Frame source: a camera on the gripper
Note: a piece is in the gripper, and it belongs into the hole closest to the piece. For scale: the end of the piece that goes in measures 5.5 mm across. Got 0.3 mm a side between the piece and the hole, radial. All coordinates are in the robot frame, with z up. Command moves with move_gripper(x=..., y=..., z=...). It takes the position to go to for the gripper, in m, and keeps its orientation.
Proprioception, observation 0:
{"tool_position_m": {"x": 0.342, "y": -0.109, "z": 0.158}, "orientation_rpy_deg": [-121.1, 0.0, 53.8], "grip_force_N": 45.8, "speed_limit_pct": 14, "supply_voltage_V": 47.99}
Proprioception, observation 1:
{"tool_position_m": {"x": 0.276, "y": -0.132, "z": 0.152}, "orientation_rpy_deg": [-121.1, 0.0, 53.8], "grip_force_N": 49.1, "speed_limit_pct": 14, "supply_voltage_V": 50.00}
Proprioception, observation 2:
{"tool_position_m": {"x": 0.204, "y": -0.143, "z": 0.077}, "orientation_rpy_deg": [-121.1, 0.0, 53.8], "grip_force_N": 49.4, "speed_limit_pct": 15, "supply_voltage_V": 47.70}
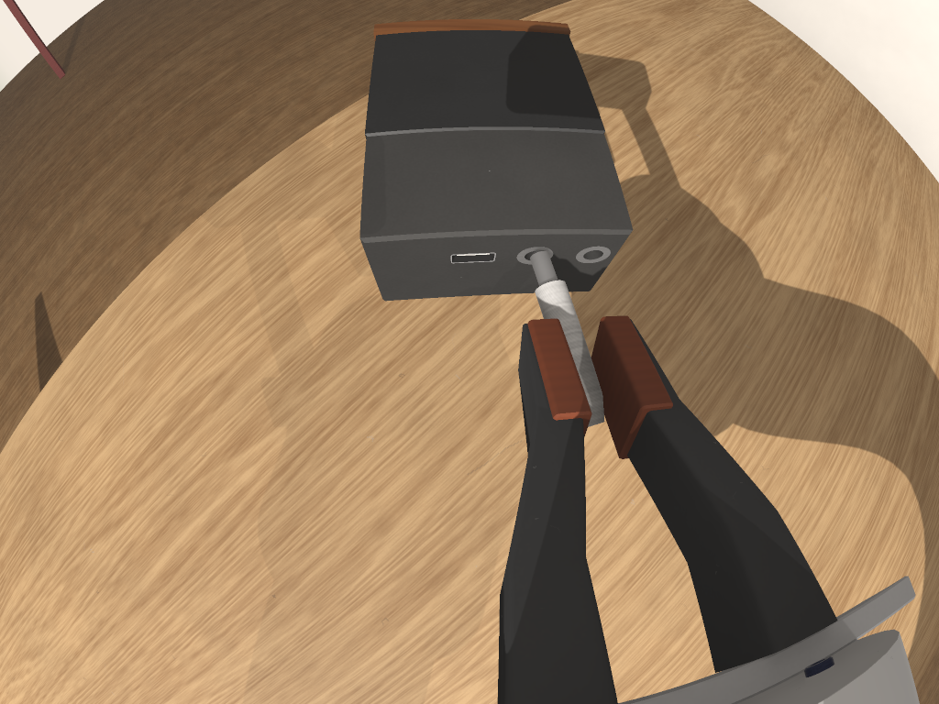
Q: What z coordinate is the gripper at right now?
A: 0.077 m
